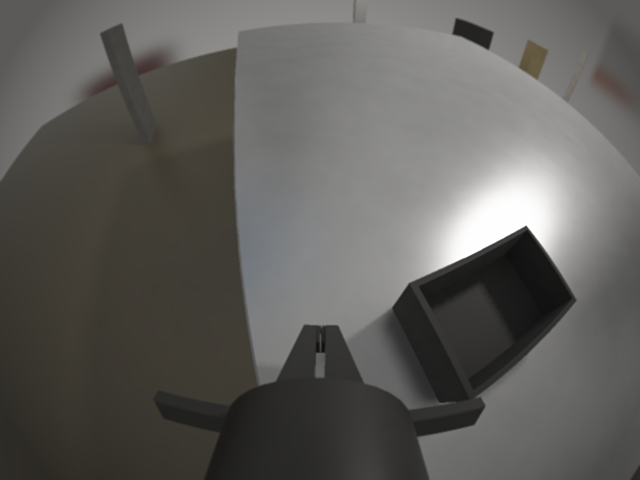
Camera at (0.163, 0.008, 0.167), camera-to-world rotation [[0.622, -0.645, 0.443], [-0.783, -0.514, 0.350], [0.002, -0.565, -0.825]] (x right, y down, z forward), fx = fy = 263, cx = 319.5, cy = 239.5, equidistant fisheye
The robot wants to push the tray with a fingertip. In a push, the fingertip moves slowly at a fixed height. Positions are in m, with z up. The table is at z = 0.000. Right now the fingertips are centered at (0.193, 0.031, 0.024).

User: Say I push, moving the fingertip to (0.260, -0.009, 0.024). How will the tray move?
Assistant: It slides, and turns clockwise by about 15° (seen from above).

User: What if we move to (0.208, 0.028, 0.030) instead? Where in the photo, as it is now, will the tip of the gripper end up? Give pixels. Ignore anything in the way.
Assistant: (342, 309)
